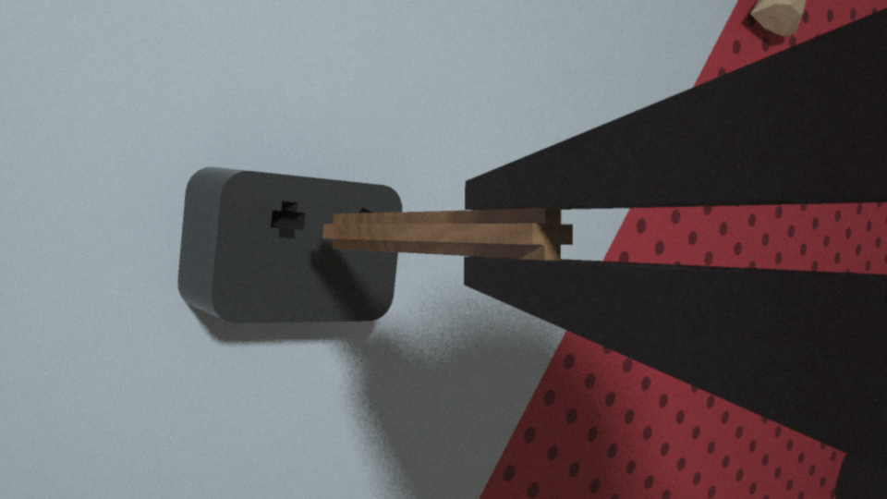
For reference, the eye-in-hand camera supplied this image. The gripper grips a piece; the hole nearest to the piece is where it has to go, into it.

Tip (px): (339, 231)
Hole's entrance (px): (288, 220)
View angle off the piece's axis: 25 degrees
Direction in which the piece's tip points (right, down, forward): [-0.54, -0.02, 0.84]
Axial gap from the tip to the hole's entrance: 20.6 mm
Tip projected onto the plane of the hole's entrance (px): (299, 223)
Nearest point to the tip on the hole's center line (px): (327, 227)
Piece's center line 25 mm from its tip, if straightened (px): (396, 242)
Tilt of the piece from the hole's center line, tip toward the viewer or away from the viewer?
Away
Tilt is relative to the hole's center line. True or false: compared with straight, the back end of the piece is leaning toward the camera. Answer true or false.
true
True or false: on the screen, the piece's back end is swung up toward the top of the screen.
True
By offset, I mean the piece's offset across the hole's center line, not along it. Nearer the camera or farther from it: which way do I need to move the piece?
Nearer the camera.
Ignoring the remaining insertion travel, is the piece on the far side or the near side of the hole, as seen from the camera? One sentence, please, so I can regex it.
It is on the far side.
